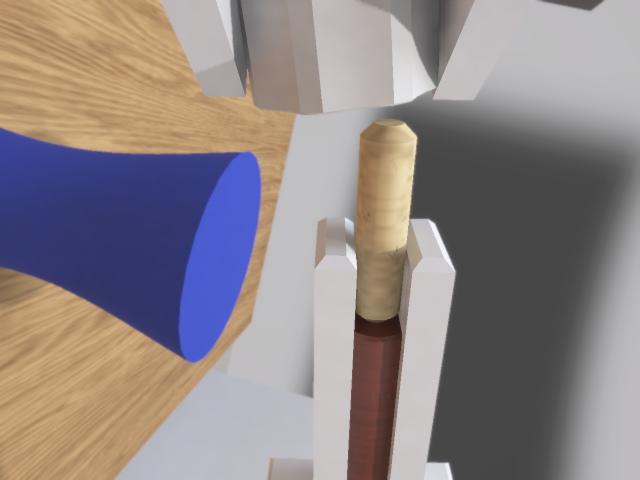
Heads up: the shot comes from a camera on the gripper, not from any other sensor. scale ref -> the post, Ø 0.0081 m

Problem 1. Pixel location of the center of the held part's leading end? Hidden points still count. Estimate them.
(344, 93)

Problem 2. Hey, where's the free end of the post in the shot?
(389, 122)

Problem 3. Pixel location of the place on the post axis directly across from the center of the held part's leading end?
(390, 104)

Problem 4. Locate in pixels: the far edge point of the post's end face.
(388, 118)

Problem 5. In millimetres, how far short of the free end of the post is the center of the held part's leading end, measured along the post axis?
2 mm

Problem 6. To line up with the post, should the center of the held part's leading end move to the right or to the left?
Right

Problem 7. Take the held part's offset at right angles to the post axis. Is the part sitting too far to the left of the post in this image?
Yes

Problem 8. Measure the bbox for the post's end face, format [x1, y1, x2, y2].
[374, 118, 404, 125]

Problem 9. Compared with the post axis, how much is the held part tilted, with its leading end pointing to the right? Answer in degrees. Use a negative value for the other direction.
7

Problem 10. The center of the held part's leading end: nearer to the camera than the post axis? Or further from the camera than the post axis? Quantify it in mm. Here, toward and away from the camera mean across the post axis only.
Further, 8 mm

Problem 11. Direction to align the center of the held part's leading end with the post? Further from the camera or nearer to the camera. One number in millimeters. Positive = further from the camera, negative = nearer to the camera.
-8

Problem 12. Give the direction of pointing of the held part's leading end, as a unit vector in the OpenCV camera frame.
[0.11, 0.89, 0.44]

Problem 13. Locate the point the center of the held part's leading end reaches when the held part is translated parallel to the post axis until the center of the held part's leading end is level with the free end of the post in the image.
(344, 109)

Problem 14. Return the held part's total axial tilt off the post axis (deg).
7°
